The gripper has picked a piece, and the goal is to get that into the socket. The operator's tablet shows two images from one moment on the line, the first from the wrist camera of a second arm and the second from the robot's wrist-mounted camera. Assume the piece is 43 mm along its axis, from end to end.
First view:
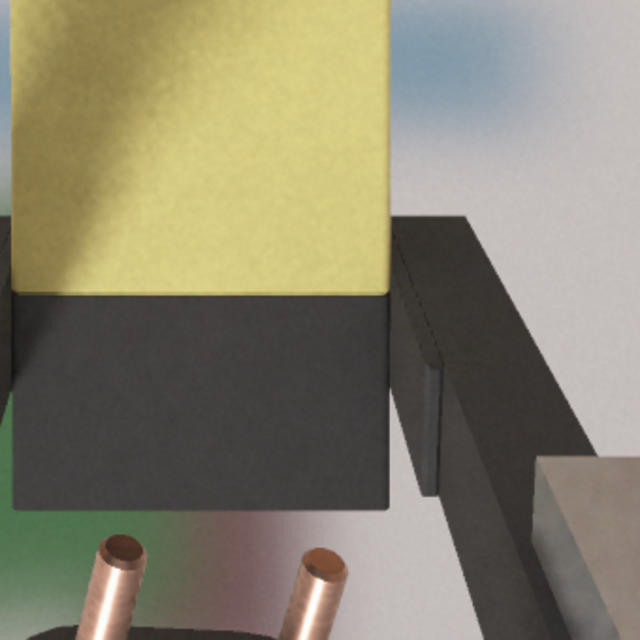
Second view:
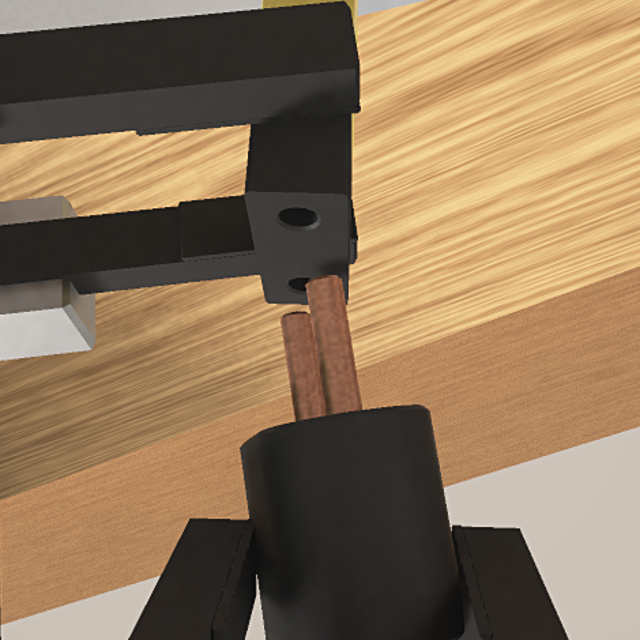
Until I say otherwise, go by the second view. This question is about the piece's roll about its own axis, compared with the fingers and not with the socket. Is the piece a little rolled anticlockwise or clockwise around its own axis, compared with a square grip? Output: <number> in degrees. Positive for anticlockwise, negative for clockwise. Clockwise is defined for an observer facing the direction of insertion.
-14

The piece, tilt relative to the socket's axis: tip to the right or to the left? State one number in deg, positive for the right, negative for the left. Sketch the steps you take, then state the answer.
Tip at (307, 297)
30 mm back along its center line: (344, 532)
If it were straight, that would be at (295, 530)
The difference has a component of 50.9 px to the right
At about 8.34 px/mm, that's 50.9 / 8.34 = 6.1 mm
Its back end leans asin(6.1 / 30) = 12° that way, so its tip points to the left
=> -12

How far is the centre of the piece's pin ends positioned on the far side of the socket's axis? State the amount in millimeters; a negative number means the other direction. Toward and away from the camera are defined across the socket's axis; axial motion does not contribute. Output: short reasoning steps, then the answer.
The second view: tip at (307, 297), socket at (301, 255)
The first view: tip at (227, 554), socket at (200, 477)
Let g be the gap along the axis, d the offset away from the second view's camera, and s the offset to the right in the second view
s ≈ 1.1 mm
In the second view it looks 5.4 mm out along the axis: 0.88 g + 0.47 d = 5.4
In the first view it looks 2.4 mm across the axis (right is positive): -1.0 d - 0.07 s = 2.4
Solving: g = 7.5 mm, d = -2.5 mm
=> -2.5

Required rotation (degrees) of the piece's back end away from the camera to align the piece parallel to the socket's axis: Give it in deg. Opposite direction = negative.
-13

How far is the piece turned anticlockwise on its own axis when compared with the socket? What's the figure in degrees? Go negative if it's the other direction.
-13

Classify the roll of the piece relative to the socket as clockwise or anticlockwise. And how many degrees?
Clockwise, 13°

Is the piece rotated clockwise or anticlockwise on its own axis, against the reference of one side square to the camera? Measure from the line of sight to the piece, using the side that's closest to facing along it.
Clockwise

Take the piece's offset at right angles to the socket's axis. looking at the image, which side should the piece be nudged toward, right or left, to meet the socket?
left

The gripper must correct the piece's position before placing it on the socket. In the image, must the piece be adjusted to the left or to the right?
To the left
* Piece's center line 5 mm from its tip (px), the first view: (214, 601)
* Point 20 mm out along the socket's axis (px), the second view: (293, 394)
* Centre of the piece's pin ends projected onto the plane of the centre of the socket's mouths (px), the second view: (310, 247)
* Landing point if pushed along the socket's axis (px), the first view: (227, 471)
